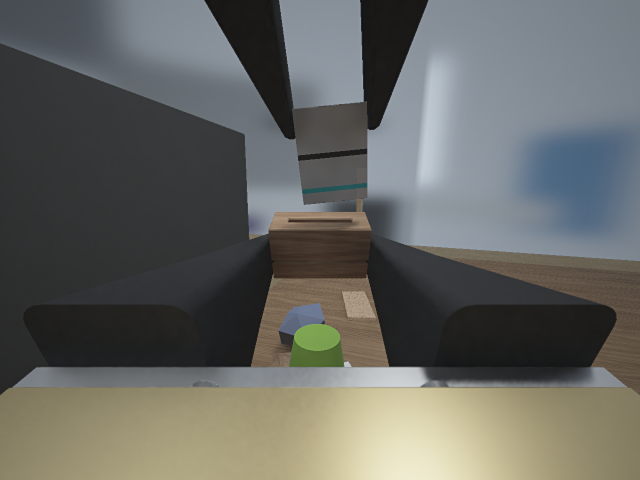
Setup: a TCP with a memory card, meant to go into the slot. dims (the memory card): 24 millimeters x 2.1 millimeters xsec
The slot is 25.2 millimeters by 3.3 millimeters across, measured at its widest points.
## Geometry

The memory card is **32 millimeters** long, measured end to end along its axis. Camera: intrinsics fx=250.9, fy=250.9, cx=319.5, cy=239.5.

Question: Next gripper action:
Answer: Tilt the memory card's back end 5° right and 3° toward the camera, pivoting on its leading end. Roll it 4° clockwise, as seen from its back end. Shift the memory card 5.8 mm left. Then push it straight in.
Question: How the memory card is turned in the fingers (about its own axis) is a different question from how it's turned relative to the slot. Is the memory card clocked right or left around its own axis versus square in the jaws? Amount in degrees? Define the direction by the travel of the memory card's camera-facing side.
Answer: Right, 4°
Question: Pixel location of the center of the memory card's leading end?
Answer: (335, 200)
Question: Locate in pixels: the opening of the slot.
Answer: (320, 220)
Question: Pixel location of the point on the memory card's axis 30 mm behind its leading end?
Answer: (329, 112)
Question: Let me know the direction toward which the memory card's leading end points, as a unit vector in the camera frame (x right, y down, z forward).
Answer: [0.09, 0.89, 0.46]
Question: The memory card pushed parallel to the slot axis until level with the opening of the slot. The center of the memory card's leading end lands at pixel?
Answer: (334, 220)
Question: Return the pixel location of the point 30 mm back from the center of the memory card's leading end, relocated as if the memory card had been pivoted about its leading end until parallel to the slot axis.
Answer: (338, 111)
